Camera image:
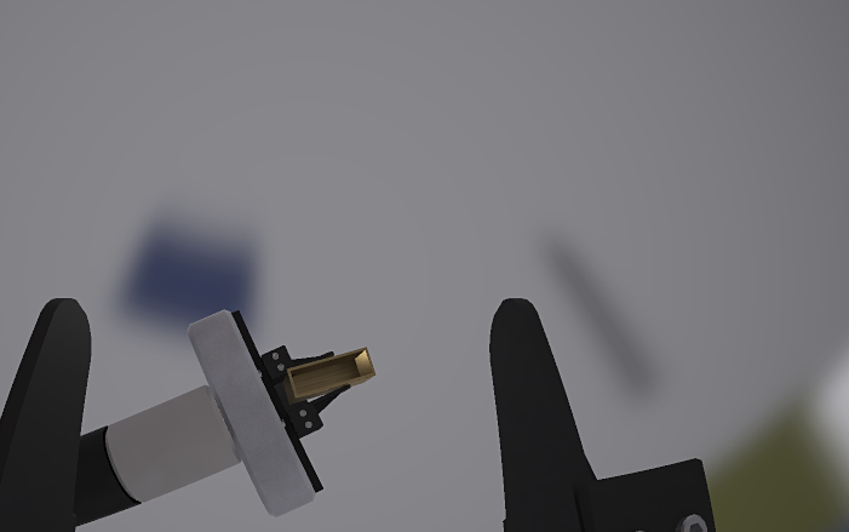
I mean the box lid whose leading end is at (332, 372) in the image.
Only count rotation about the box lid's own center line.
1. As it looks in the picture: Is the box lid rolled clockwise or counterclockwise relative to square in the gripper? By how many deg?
8° clockwise
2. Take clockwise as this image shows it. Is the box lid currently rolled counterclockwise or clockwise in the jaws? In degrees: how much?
8° clockwise
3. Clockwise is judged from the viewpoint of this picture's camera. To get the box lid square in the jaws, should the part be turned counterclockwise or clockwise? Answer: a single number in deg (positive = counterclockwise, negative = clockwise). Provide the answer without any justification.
+8
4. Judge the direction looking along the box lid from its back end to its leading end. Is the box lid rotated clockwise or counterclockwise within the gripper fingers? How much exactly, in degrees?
8° counterclockwise
